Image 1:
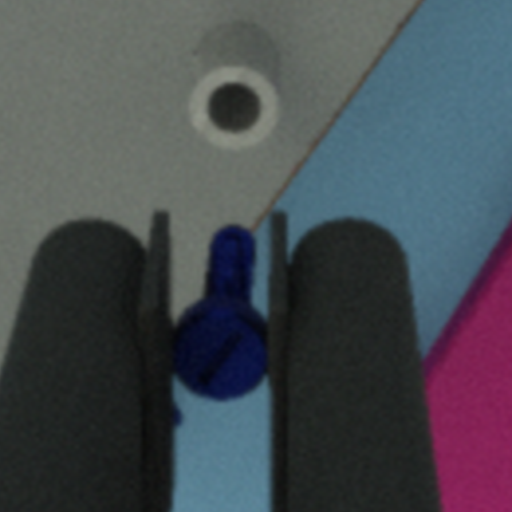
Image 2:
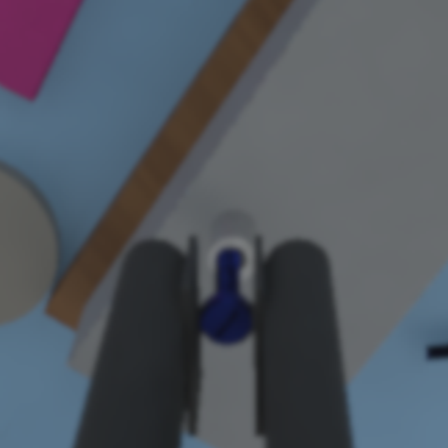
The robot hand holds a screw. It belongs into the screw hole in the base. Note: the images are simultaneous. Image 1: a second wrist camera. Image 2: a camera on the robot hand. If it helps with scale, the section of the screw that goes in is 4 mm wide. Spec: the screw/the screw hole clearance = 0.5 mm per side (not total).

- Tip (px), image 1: (233, 245)
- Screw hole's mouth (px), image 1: (234, 107)
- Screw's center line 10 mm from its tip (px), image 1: (226, 299)
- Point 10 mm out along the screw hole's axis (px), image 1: (230, 153)
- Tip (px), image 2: (228, 257)
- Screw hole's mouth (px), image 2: (232, 259)
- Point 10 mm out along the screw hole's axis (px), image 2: (230, 287)
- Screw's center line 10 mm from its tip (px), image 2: (227, 290)
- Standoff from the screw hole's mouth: 13.4 mm
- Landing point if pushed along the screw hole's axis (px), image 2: (230, 222)
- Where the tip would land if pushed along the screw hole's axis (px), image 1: (237, 177)
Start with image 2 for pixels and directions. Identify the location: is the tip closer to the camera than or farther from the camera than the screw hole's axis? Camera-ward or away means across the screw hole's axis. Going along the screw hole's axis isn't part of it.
Closer
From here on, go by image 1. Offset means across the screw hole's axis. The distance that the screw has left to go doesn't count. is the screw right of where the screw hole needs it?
yes
